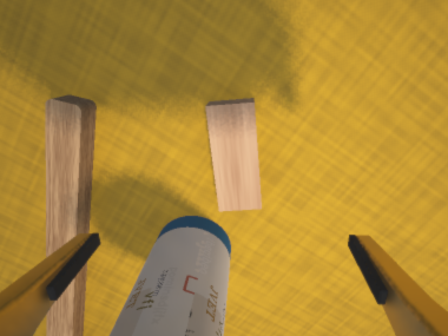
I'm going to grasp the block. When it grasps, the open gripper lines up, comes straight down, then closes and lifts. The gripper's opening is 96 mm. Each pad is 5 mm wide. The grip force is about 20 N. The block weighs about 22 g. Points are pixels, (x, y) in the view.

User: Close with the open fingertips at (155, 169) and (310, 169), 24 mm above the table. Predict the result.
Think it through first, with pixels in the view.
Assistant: Way in: clear.
Between the pads: nothing. They close 8 mm short of it.
Answer: The fingers miss it, and close on air.
